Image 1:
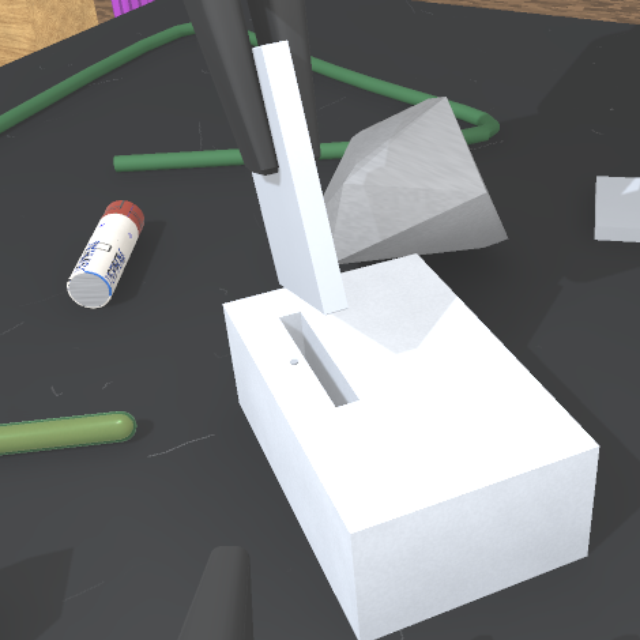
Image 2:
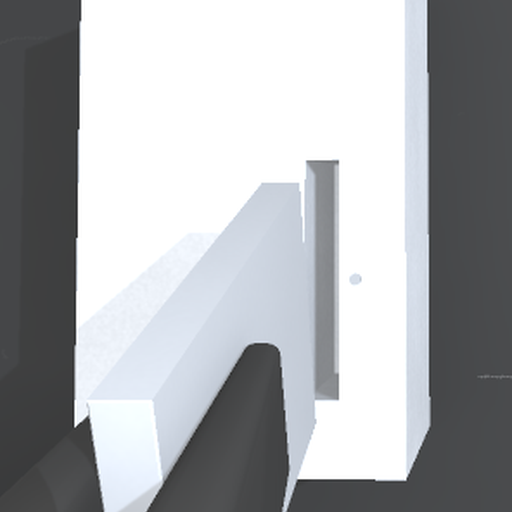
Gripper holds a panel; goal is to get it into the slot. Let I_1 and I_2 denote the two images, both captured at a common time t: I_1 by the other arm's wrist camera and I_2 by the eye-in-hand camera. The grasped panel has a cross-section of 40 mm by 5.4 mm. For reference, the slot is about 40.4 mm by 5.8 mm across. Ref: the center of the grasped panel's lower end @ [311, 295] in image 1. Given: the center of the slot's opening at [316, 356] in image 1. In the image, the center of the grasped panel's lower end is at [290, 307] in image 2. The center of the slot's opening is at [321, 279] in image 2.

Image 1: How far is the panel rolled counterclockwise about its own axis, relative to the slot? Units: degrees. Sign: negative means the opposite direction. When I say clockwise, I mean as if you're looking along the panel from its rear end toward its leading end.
-1
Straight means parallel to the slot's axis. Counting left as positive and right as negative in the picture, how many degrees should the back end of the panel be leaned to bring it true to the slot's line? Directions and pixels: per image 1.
-7°
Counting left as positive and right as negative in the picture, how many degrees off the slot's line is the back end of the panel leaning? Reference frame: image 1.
7°
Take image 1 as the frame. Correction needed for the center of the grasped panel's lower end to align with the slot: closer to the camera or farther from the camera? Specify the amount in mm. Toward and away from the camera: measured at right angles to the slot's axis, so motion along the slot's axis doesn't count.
closer, 3 mm
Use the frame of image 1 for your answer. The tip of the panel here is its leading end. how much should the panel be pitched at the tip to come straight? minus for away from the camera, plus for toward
-18°
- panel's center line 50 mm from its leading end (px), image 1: [259, 78]
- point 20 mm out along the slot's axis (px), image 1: [309, 285]
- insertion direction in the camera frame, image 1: [0.04, 0.82, 0.57]
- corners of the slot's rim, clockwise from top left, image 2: [304, 160], [339, 159], [339, 400], [304, 400]
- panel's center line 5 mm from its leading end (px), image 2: [282, 323]
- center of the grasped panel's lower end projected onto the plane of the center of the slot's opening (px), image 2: [315, 295]
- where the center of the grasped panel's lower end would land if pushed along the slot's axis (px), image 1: [316, 349]
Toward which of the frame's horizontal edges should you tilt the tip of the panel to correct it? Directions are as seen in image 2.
Toward the bottom edge
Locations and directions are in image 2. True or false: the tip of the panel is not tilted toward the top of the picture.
False
